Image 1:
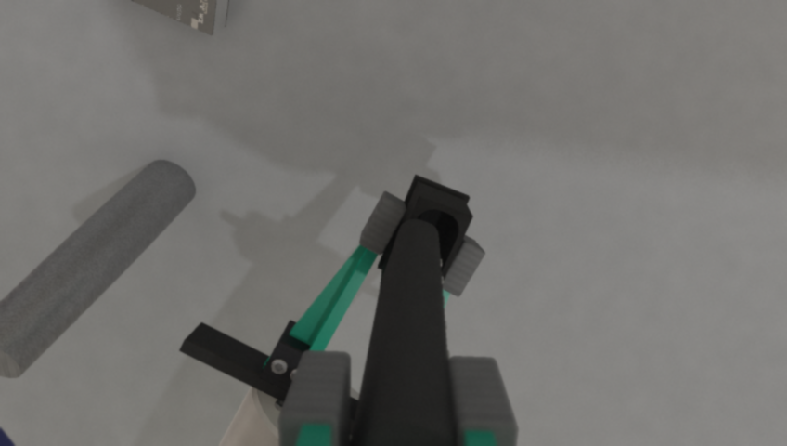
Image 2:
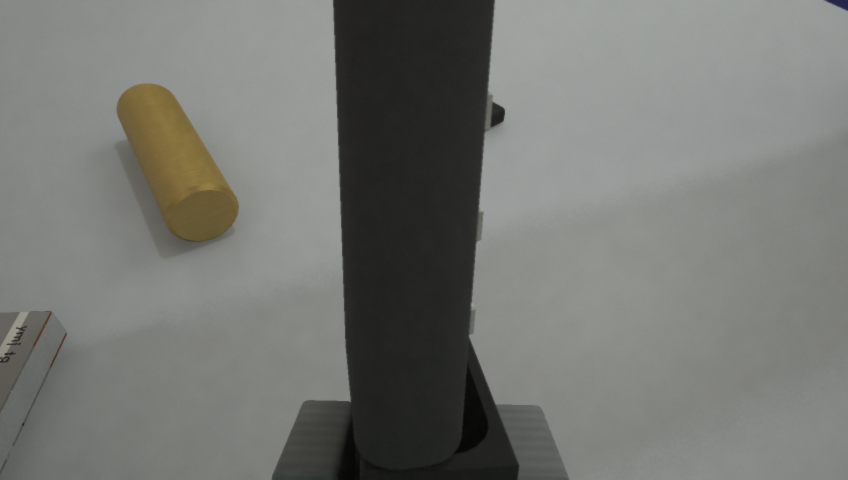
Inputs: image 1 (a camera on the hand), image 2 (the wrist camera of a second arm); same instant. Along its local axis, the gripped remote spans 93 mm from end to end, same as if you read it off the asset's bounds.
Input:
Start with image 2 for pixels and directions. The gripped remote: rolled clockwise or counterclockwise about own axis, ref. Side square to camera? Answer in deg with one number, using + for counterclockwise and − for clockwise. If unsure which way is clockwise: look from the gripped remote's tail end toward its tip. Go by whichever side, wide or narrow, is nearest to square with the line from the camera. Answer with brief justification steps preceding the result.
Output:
Across its tip, its midline runs from x=356, y=391 to x=436, y=383
Square to the camera, that would run from x=356, y=387 to x=436, y=387
So it's rolled about 9° counterclockwise
So: +9
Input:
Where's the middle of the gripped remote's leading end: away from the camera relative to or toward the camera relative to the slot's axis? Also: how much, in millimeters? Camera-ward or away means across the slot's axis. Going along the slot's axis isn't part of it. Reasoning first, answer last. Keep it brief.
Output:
Image 2: tip at x=396, y=387, slot at x=423, y=377
Image 1: tip at x=408, y=261, slot at x=425, y=255
Let g be the gap along the axis, d the offset away from image 2's camera, and s the offset to the right in image 2
s ≈ -3.9 mm
In image 2 it looks -1.6 mm out along the axis: 0.82 g + 0.57 d + 0.02 s = -1.6
In image 1 it looks 1.4 mm out along the axis: 0.34 g - 0.76 d + 0.55 s = 1.4
Solving: g = 1.1 mm, d = -4.2 mm
So: toward, 4.2 mm
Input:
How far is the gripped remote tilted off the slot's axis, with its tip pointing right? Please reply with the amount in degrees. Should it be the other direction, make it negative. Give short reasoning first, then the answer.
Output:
Tip at x=396, y=387
50 mm back along its center line: x=401, y=8
If it were straight, that would be at x=405, y=9
The difference has a component of 3.6 px left
At about 9.25 px/mm, that's 3.6 / 9.25 = 0.4 mm
Its tail end leans asin(0.4 / 50) = 0° that way
So: 0
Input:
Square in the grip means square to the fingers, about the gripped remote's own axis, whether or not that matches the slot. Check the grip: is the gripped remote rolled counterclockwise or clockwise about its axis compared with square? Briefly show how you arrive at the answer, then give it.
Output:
Across its tip, its midline runs from x=356, y=391 to x=436, y=383
Square in the fingers, that would run from x=358, y=399 to x=432, y=377
So it's rolled about 16° clockwise
So: clockwise
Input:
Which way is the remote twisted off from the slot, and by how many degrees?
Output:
Counterclockwise, 4°
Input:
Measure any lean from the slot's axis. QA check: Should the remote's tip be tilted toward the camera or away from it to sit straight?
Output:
The tip should be tilted 4° toward the camera.
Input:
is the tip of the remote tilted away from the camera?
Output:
yes
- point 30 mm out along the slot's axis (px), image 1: x=429, y=291
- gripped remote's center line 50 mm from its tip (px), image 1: x=402, y=344
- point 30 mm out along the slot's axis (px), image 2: x=432, y=185
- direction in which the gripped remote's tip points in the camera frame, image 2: [-0.03, 0.91, 0.41]
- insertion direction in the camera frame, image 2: [-0.04, 0.94, 0.35]
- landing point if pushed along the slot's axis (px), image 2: x=396, y=394
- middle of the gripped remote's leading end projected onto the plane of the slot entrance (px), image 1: x=408, y=260
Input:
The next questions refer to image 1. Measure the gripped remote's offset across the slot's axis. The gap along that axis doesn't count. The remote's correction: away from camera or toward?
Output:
Toward the camera.
